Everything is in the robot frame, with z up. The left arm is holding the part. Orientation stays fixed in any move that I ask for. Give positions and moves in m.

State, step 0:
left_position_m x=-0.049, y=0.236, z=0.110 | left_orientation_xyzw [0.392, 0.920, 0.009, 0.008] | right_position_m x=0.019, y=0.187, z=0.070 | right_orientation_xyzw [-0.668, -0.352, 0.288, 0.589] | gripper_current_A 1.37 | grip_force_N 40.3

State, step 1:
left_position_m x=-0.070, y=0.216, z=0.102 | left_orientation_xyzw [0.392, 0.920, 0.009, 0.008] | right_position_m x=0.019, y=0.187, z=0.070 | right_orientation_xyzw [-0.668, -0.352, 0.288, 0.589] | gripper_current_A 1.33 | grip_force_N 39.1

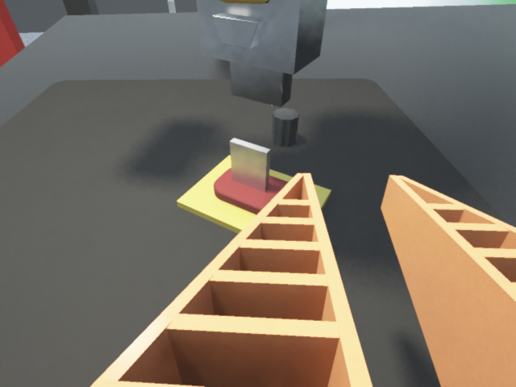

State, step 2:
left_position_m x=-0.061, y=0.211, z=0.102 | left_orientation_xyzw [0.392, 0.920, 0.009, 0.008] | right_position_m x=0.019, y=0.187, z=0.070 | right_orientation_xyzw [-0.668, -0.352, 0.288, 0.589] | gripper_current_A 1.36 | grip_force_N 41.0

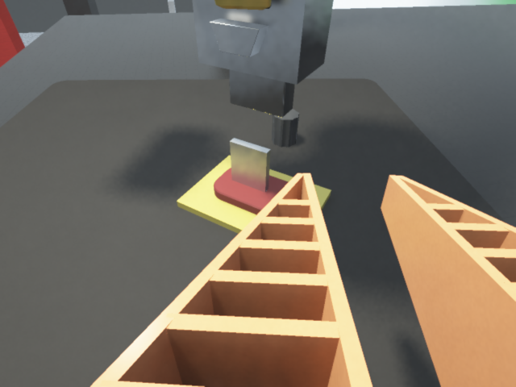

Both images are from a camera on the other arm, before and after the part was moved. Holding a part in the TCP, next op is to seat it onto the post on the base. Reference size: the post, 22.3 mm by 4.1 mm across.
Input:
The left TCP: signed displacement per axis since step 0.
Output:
x=-0.012, y=-0.025, z=-0.008

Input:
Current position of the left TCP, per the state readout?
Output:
x=-0.061, y=0.211, z=0.102

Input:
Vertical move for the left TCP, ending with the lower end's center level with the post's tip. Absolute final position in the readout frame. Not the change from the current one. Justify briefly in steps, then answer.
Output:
Now at x=-0.061, y=0.211, z=0.102
Move by x=0.000, y=0.000, z=-0.020
x: -0.061 + 0.000 = -0.061
y: 0.211 + 0.000 = 0.211
z: 0.102 - 0.020 = 0.082
=> x=-0.061, y=0.211, z=0.082
